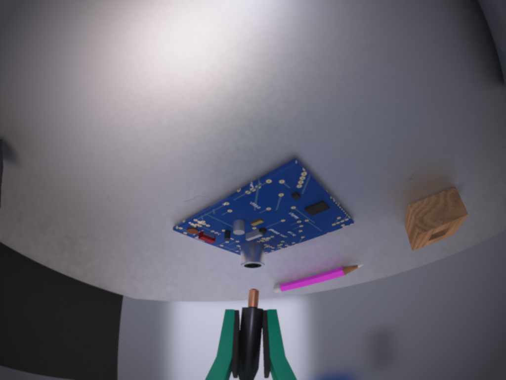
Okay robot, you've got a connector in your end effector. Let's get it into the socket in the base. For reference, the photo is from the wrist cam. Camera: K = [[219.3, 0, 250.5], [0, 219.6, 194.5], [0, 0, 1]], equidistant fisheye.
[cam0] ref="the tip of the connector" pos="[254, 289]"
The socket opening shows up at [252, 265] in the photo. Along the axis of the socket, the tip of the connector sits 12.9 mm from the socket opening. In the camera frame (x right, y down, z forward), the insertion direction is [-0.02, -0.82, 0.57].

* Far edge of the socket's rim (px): [252, 267]
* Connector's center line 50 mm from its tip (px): [246, 376]
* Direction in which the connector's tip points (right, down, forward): [0.08, -0.82, 0.56]
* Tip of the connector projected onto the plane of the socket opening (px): [253, 267]
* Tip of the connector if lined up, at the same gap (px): [253, 288]
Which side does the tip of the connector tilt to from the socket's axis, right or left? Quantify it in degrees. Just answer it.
Right, 5.7°
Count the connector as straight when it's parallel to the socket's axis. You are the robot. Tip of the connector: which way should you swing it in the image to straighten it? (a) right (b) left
b
